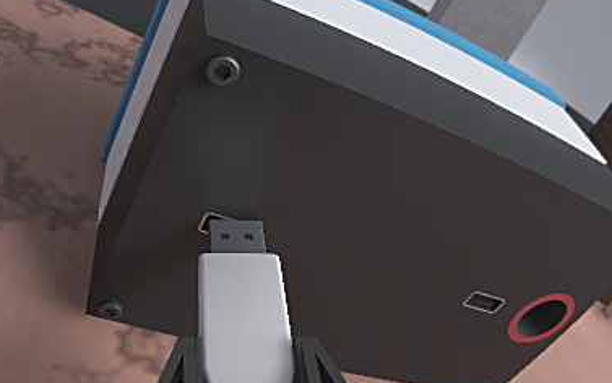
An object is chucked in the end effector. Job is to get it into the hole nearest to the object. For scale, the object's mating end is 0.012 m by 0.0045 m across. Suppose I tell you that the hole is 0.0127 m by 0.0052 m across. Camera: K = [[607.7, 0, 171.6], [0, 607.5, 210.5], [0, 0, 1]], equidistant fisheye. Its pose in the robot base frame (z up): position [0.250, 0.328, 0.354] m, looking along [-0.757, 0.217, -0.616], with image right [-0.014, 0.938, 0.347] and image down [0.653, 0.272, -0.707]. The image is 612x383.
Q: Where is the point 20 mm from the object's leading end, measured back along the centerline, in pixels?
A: (240, 292)

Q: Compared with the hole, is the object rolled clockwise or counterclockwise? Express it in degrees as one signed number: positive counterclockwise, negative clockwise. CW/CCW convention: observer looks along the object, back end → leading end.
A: 20

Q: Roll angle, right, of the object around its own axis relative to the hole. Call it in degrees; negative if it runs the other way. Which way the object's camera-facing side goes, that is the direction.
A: -20

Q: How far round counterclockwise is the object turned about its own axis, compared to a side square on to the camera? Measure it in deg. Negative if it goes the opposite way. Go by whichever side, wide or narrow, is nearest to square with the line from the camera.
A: -8

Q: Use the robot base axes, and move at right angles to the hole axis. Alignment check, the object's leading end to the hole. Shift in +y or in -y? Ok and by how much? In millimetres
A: 0 mm

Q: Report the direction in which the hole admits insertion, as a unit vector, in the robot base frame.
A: [-1.00, 0.00, 0.00]

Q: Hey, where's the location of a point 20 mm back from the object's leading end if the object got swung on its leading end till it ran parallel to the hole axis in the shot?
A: (240, 292)

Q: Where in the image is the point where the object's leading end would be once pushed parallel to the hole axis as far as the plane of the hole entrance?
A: (234, 221)

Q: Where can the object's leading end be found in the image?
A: (234, 226)

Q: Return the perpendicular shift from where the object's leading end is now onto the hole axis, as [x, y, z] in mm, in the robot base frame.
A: [0.0, -0.1, -2.6]

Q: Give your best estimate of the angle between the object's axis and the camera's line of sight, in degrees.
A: 43°

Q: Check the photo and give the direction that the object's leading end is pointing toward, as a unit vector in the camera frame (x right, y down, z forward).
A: [0.01, -0.65, 0.76]

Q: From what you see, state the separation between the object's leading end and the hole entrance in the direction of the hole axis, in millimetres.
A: 2 mm

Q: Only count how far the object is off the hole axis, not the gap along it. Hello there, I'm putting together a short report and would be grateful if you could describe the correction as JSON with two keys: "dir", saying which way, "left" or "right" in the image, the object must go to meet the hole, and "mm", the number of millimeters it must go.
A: {"dir": "left", "mm": 1}

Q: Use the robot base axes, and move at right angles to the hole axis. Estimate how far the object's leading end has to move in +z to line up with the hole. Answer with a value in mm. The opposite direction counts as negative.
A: -3

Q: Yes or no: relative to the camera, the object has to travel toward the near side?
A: No

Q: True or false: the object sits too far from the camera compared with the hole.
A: False

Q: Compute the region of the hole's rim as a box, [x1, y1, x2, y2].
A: [199, 213, 258, 243]

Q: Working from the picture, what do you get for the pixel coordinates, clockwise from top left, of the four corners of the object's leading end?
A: (208, 219), (261, 219), (259, 234), (207, 233)

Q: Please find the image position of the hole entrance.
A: (229, 228)

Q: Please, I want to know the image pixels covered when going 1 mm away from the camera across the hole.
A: 3.1
